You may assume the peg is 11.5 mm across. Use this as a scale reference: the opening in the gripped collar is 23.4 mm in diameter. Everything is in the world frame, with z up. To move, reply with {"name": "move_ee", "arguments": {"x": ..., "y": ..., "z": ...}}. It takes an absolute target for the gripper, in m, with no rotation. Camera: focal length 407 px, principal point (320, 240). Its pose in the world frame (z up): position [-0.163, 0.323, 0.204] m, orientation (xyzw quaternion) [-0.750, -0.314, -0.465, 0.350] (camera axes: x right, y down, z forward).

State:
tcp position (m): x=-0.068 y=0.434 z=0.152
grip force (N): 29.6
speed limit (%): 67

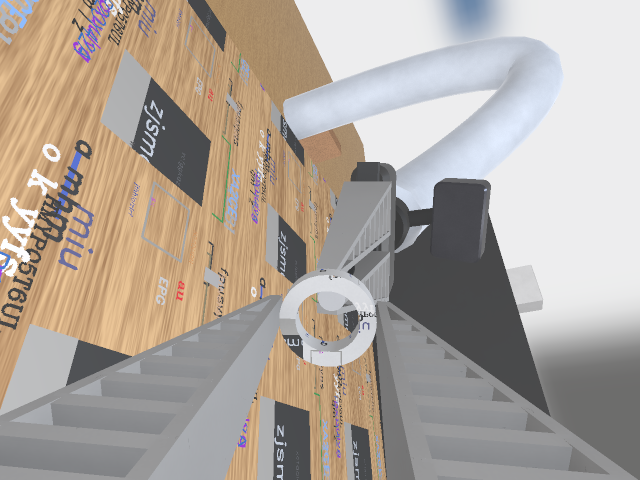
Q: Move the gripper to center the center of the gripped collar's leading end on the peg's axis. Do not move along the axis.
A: {"name": "move_ee", "arguments": {"x": -0.068, "y": 0.434, "z": 0.152}}
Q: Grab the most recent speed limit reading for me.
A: 67%
